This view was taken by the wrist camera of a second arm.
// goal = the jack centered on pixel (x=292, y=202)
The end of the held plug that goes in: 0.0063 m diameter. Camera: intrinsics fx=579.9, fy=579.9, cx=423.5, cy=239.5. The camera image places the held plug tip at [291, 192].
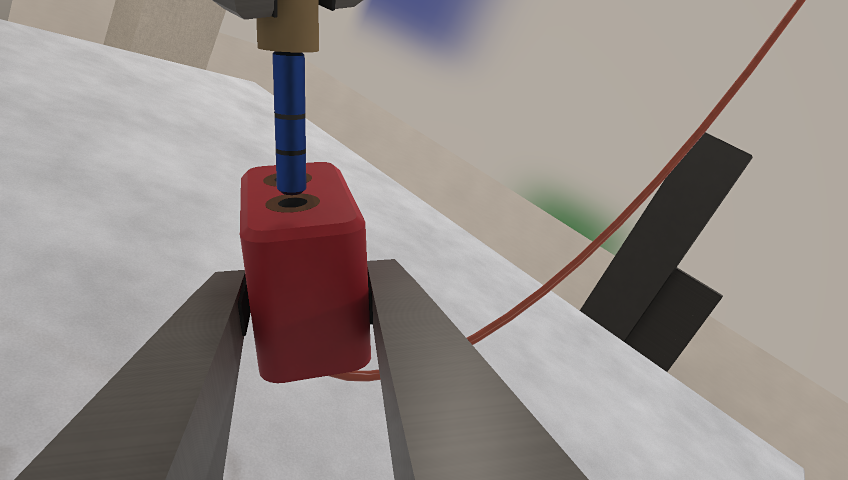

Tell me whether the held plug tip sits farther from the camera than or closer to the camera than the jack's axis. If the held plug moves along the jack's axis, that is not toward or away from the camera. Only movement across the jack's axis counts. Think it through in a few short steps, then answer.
Tip at [291, 192], jack at [292, 202]
Gap along the axis ≈ 4.9 mm
Pushed straight in, it lands at [293, 212]
Its miss has a component of 10.0 px closer to the camera
Scale that way ≈ 1.54 px/mm
Offset = 10.0 / 1.54 = 6.5 mm
Answer: Closer
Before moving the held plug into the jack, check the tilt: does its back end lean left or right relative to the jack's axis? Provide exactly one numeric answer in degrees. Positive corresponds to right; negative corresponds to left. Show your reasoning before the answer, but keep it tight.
Tip at [291, 192]
30 mm back along its center line: [288, 49]
If it were straight, that would be at [277, 49]
The difference has a component of 10.6 px right
At about 5.13 px/mm, that's 10.6 / 5.13 = 2.1 mm
Its back end leans asin(2.1 / 30) = 4° that way, so its tip points left
Answer: 4
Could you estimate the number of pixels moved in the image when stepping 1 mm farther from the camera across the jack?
1.5
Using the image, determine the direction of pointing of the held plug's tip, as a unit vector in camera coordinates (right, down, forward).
[-0.06, 0.92, 0.38]
